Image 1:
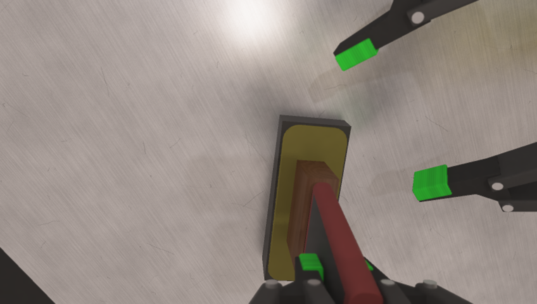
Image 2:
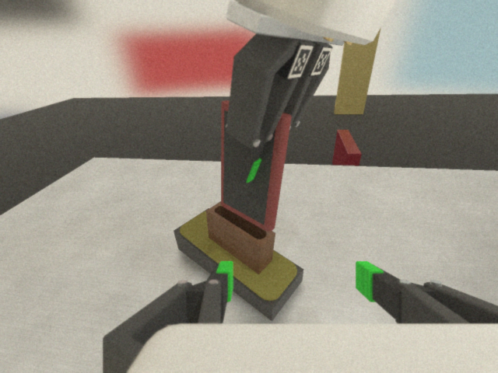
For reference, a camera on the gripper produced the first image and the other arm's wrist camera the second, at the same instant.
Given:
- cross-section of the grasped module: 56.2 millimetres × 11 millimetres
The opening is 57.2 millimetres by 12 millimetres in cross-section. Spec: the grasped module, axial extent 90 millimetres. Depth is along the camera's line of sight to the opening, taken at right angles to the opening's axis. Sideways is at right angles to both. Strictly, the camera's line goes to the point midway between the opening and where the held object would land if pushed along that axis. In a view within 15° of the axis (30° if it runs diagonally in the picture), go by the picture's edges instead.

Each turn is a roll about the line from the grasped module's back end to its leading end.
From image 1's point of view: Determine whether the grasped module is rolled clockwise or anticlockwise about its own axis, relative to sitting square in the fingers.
Clockwise
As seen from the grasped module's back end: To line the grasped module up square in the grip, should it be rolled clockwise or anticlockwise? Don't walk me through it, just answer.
Anticlockwise
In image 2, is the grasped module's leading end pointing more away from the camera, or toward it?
Away
